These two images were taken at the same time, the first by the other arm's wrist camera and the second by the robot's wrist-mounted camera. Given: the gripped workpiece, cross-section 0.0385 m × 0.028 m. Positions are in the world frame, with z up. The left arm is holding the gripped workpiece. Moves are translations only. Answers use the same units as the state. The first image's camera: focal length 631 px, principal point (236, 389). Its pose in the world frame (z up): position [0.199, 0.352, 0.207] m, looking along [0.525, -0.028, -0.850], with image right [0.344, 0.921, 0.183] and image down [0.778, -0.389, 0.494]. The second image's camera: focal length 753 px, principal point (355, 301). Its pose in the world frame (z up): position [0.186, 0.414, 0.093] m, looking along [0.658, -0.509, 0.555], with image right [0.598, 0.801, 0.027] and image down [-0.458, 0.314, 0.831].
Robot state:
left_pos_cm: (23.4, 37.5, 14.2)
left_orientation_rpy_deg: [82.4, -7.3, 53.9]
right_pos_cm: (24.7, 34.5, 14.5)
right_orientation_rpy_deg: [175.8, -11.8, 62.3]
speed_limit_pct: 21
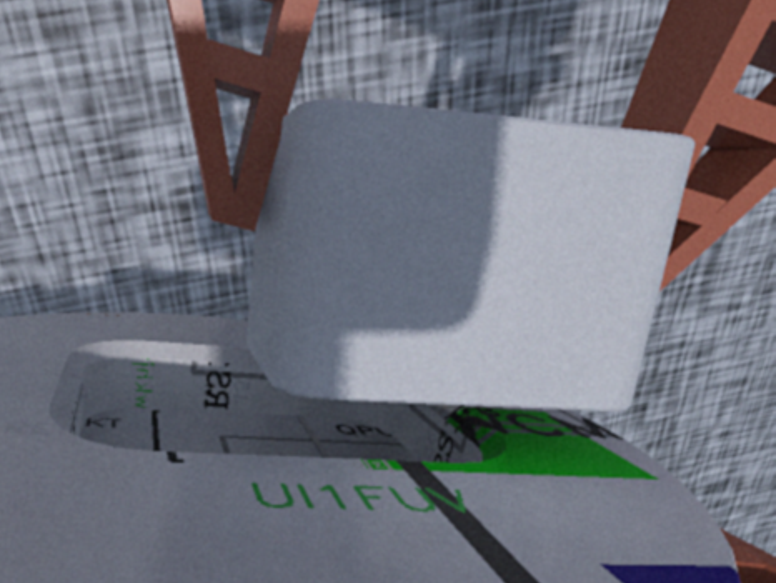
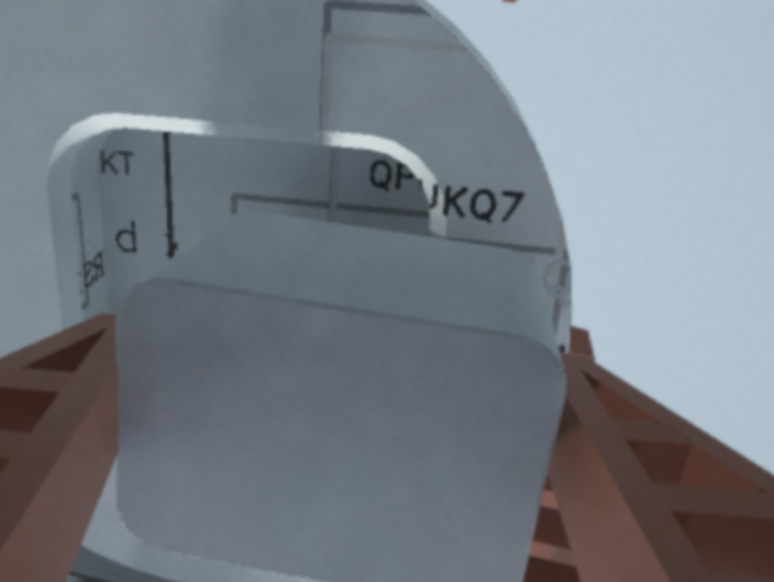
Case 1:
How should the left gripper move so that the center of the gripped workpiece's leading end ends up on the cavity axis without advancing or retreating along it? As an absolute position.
(22.7, 36.0, 13.7)
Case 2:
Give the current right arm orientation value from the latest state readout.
[175.8, -11.8, 62.3]
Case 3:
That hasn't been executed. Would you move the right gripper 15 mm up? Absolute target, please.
(24.7, 34.5, 16.0)
